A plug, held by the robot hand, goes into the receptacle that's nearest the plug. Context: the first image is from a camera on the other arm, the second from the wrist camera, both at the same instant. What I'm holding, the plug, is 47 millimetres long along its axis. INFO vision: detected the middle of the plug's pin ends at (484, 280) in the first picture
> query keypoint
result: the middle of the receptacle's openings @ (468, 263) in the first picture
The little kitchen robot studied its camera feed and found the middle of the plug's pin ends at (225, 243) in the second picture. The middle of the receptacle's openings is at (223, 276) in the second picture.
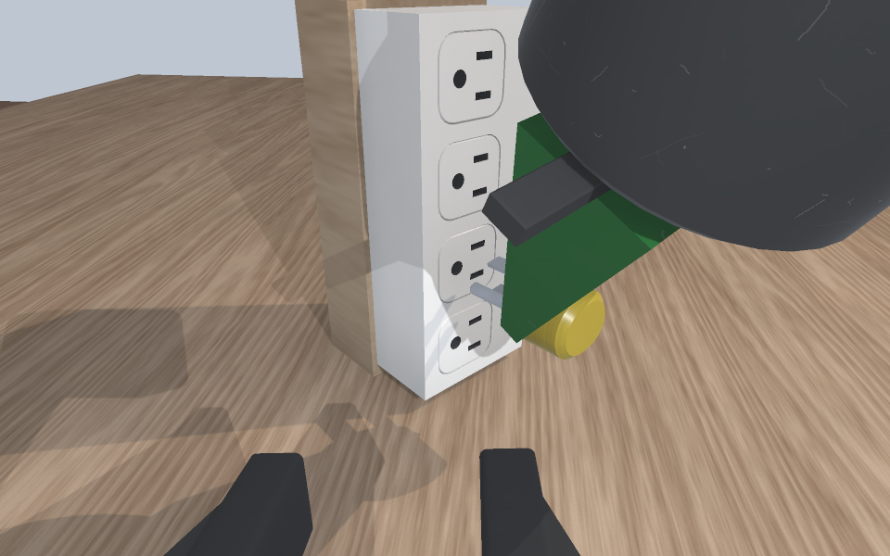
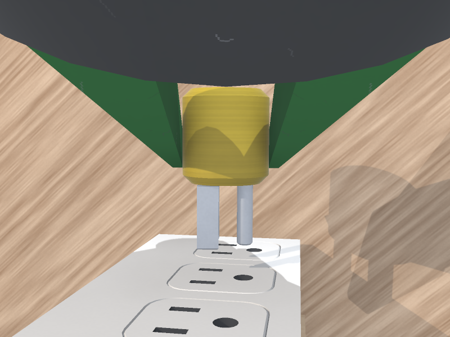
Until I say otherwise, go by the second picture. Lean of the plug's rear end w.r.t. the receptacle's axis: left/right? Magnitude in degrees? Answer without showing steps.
0.1° left
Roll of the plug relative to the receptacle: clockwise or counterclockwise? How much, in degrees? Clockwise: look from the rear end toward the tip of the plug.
8.8° counterclockwise
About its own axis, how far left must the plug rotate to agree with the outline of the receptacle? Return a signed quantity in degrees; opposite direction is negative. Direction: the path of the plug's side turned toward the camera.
+8.8
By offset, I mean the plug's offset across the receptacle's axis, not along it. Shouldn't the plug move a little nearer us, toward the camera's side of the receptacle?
Yes
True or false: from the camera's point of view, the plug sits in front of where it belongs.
False
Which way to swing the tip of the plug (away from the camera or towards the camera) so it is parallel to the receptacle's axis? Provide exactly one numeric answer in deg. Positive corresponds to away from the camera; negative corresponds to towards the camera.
-1.3
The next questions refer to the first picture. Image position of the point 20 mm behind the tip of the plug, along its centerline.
(524, 299)
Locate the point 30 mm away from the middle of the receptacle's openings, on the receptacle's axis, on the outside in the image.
(526, 291)
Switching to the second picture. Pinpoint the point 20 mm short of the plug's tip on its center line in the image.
(225, 178)
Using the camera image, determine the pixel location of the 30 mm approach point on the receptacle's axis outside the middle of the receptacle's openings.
(224, 176)
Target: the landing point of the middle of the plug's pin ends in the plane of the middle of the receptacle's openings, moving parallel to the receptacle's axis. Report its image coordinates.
(225, 272)
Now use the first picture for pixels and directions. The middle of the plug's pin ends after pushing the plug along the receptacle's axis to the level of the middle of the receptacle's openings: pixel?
(468, 272)
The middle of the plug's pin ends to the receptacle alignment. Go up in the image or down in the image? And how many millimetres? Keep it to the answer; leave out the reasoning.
3 mm up
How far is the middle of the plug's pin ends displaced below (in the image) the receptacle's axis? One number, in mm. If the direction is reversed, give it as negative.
+3
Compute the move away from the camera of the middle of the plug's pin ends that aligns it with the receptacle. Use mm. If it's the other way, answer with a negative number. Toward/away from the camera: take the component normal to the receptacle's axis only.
-2
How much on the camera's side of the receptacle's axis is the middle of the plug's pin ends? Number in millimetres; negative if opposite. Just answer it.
-2
